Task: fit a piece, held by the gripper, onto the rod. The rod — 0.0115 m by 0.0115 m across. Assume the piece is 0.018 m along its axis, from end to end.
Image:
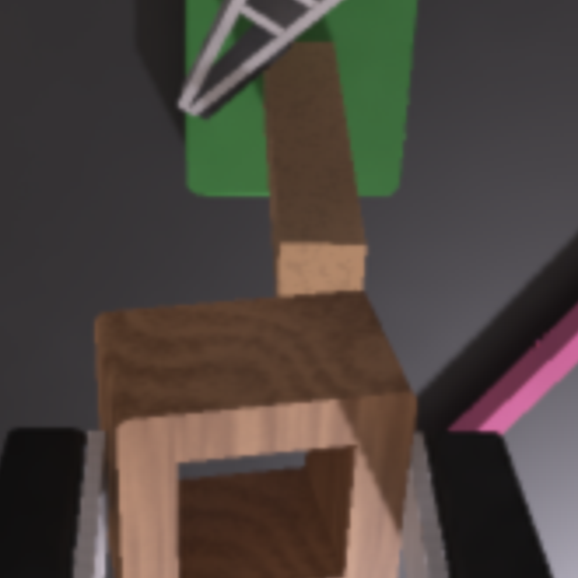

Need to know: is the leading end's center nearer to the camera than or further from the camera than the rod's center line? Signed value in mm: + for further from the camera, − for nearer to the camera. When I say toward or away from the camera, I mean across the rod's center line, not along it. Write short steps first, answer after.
Leading end at (230,411), rod at (320,281)
Gap along the axis ≈ 46.7 mm
Pushed straight on, it lands at (226,197)
Its miss has a component of 91.1 px nearer to the camera
Scale that way ≈ 6.57 px/mm
Offset = 91.1 / 6.57 = 13.9 mm
Answer: -13.9
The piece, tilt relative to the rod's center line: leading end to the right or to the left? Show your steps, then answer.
Leading end at (230,411)
10 mm back along its center line: (248,469)
If it were straight, that would be at (231,470)
The difference has a component of 16.9 px to the right
At about 9.91 px/mm, that's 16.9 / 9.91 = 1.7 mm
Its rear end leans asin(1.7 / 10) = 10° that way, so its leading end points to the left
Answer: left
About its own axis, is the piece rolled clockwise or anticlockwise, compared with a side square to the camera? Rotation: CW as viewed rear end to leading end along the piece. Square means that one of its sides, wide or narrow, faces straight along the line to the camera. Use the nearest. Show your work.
Across its leading end, its midline runs from (99,424) to (358,399)
Square to the camera, that would run from (104,450) to (356,372)
So it's rolled about 15° clockwise
Answer: clockwise
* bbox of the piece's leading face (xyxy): [93, 287, 368, 525]
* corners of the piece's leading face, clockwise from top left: (93,311), (368,287), (349,499), (104,525)
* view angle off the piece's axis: 38°
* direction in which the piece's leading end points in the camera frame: [-0.16, -0.62, 0.77]
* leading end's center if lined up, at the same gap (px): (344,503)
